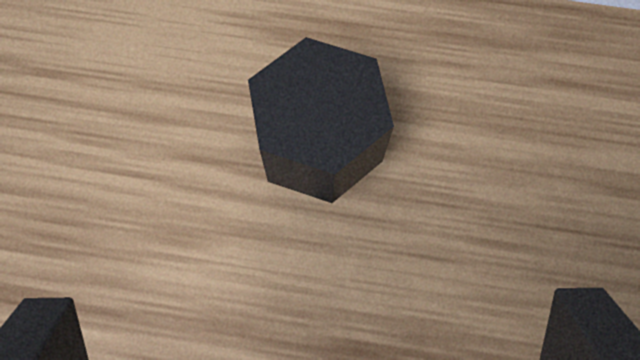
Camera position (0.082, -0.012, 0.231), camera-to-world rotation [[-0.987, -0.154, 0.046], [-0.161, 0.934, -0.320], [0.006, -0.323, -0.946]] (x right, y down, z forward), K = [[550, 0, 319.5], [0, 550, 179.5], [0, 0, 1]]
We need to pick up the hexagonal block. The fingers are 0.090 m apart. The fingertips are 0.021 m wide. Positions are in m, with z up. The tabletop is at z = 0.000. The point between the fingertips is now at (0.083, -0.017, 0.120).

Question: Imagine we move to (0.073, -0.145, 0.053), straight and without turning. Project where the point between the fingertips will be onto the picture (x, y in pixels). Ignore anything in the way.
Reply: (396, 8)

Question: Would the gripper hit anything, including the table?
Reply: No

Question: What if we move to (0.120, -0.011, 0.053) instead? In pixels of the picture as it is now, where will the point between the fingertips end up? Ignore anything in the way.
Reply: (196, 349)

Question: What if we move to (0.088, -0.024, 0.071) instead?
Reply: (302, 318)

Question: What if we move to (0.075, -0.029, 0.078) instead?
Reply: (353, 304)

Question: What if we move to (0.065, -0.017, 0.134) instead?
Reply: (425, 349)

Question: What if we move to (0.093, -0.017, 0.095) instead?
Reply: (274, 334)

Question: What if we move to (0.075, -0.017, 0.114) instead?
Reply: (355, 343)
